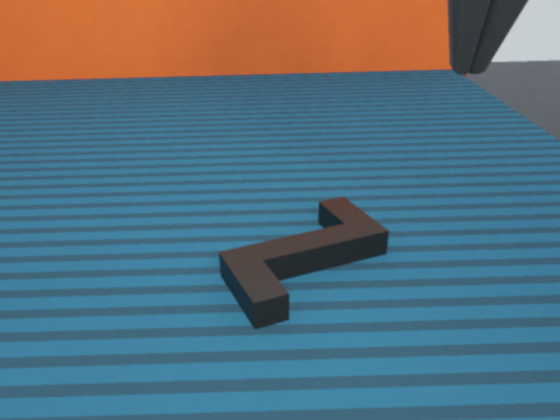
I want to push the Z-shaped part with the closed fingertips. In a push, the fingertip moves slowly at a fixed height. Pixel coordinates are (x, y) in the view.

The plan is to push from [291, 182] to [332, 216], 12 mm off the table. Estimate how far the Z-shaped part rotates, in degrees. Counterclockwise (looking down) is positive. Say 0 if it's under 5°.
-13

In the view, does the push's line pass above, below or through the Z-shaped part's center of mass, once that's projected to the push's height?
Above it

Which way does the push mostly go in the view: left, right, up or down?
right
